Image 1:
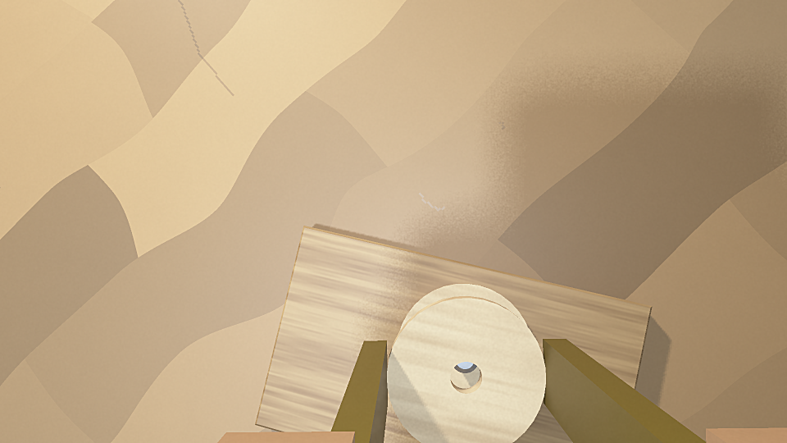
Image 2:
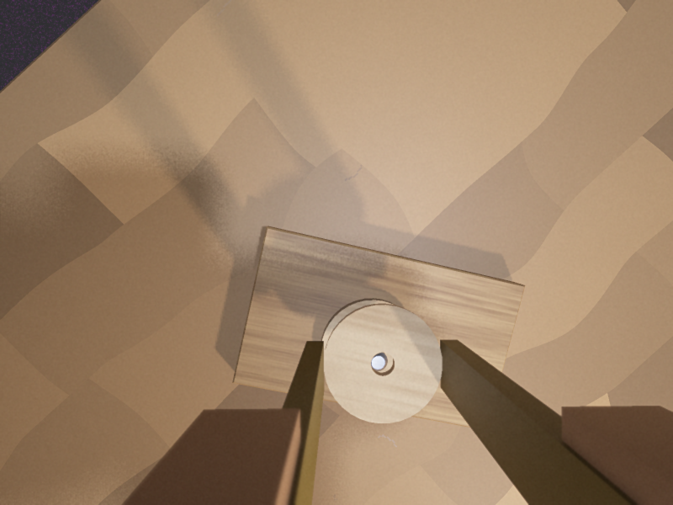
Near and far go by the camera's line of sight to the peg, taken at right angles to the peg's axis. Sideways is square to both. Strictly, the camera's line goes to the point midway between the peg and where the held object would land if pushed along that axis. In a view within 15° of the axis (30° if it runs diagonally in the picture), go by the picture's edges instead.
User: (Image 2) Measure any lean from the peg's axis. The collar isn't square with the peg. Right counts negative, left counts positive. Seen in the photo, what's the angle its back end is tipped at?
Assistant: 2.2°
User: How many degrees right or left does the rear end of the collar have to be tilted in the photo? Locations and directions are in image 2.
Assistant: 2.2° right.
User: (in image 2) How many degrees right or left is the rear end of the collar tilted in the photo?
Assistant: 2.2° left.
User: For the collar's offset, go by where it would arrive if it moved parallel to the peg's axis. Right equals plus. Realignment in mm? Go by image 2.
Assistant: -1 mm
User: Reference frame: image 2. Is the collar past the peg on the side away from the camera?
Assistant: No
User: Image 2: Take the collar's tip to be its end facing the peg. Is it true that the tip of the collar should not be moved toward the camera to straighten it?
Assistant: No
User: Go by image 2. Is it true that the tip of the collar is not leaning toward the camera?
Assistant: Yes
